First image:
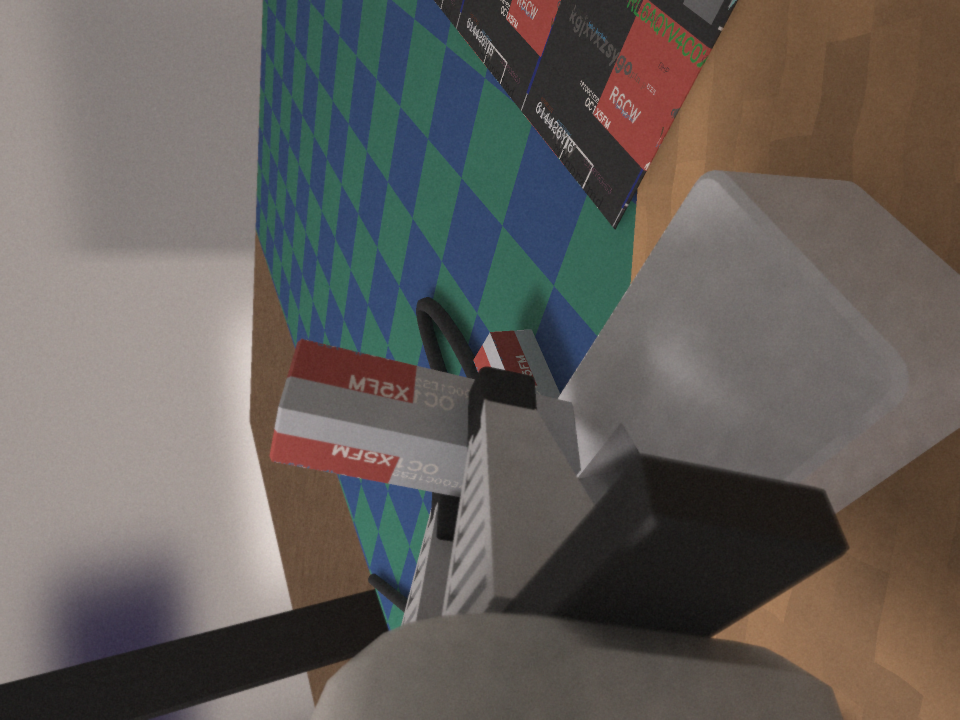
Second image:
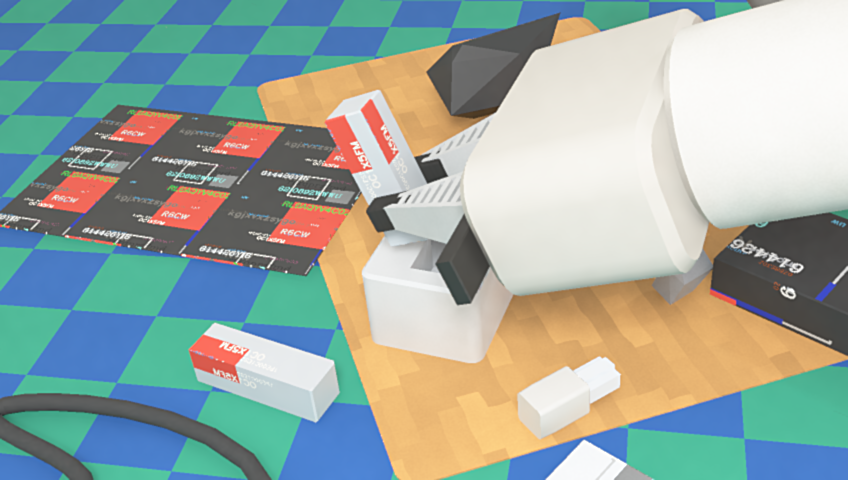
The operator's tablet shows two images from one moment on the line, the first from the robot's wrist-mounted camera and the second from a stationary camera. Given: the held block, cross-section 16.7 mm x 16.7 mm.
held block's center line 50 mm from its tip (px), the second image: (359, 120)

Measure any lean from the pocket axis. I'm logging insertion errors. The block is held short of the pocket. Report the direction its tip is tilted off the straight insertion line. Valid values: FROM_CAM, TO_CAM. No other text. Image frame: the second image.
TO_CAM

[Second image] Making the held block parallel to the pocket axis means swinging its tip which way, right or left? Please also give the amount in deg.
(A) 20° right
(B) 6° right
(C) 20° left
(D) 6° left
C

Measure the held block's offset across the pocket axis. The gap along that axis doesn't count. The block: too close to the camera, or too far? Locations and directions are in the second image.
Too far

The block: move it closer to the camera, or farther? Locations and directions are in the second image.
Closer
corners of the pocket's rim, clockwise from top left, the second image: (430, 234), (482, 243), (464, 277), (409, 268)

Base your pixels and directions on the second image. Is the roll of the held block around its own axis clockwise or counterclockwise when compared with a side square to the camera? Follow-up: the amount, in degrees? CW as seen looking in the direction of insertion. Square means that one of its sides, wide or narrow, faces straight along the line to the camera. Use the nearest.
clockwise, 36°
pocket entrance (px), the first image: (622, 497)
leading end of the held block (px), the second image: (417, 231)
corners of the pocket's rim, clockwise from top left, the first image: (621, 422), (679, 519), (623, 570), (576, 478)
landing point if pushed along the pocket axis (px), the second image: (419, 251)
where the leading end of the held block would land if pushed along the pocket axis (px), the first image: (597, 451)
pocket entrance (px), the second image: (446, 255)
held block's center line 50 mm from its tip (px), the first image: (319, 406)
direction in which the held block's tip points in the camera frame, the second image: [0.42, 0.81, 0.41]
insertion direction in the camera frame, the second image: [0.08, 0.79, 0.60]
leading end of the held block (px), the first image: (560, 458)
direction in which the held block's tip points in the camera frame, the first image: [0.94, 0.23, 0.23]
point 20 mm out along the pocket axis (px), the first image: (540, 516)
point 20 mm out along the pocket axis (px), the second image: (443, 213)
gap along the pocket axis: 9 mm

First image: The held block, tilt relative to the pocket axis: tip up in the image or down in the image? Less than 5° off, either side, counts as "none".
down

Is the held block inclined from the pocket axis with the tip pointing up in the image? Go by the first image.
no

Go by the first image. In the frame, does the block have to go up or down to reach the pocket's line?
It has to go down in the frame.

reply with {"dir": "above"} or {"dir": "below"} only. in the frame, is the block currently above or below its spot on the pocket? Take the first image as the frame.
{"dir": "above"}
